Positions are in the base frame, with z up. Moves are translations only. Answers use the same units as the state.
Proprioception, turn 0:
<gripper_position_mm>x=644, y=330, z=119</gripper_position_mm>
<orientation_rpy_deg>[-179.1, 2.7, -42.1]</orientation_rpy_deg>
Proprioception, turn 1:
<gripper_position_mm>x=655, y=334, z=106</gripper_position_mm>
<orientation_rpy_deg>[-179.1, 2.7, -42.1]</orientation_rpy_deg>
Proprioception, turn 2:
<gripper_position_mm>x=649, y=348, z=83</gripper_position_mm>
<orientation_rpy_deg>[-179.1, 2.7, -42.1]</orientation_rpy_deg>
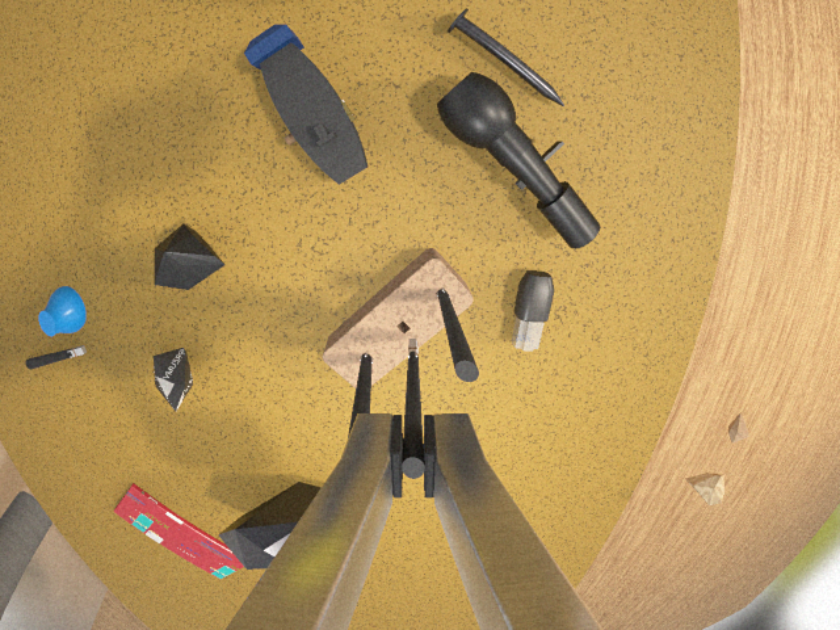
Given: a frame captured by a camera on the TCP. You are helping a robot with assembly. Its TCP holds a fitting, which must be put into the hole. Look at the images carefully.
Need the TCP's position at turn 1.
x=655, y=334, z=106
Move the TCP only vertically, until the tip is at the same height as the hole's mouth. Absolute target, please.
x=649, y=348, z=76
